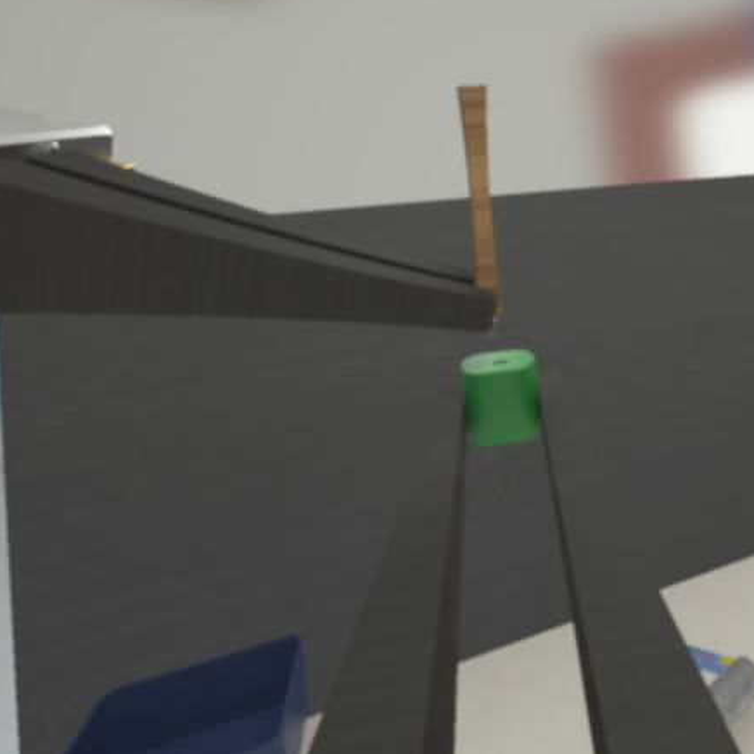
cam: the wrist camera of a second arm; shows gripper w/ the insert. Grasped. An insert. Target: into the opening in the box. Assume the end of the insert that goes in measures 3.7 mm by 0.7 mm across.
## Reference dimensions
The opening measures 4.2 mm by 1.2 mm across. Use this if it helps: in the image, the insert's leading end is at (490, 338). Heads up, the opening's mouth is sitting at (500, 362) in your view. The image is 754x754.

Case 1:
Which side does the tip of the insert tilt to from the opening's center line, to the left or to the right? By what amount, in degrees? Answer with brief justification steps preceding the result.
Tip at (490, 338)
50 mm back along its center line: (476, 154)
If it were straight, that would be at (470, 154)
The difference has a component of 5.6 px to the right
At about 4.02 px/mm, that's 5.6 / 4.02 = 1.4 mm
Its back end leans asin(1.4 / 50) = 2° that way, so its tip points to the left
Answer: left, 2°

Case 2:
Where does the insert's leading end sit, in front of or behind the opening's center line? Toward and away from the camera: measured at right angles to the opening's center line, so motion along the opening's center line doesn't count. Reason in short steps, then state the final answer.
Tip at (490, 338), opening at (500, 362)
Gap along the axis ≈ 4.7 mm
Pushed straight in, it lands at (492, 354)
Its miss has a component of 9.1 px away from the viewer
Scale that way ≈ 1.82 px/mm
Offset = 9.1 / 1.82 = 5.0 mm
Answer: behind

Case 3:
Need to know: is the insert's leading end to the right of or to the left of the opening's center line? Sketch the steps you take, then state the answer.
Tip at (490, 338), opening at (500, 362)
Gap along the axis ≈ 4.7 mm
Pushed straight in, it lands at (492, 354)
Its miss has a component of 7.2 px to the left
Scale that way ≈ 3.74 px/mm
Offset = 7.2 / 3.74 = 1.9 mm
Answer: left

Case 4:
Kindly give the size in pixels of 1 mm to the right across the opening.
3.8

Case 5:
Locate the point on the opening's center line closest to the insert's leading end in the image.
(498, 345)

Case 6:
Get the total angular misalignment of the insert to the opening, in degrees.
2°
